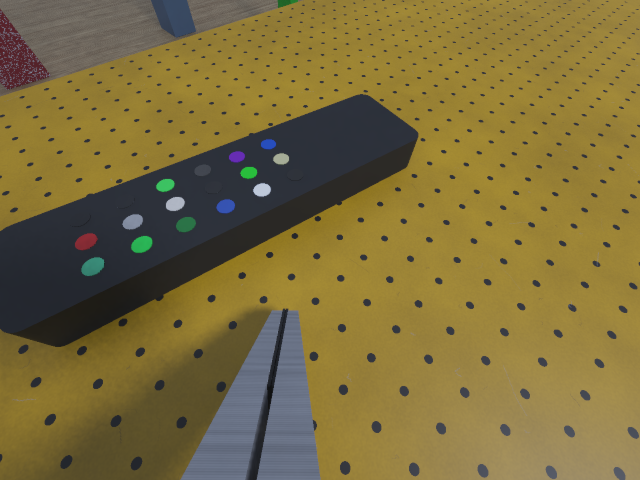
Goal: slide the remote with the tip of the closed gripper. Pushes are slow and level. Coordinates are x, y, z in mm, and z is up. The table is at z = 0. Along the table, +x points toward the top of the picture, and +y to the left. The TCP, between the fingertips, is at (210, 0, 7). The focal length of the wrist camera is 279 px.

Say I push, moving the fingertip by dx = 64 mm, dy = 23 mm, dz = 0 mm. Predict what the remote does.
It slides along with almost no turn.

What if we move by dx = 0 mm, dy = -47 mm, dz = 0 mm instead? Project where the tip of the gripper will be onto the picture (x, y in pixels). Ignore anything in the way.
(418, 320)

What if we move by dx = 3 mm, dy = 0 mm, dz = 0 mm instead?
(286, 312)

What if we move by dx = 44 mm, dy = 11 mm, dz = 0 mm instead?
(267, 219)
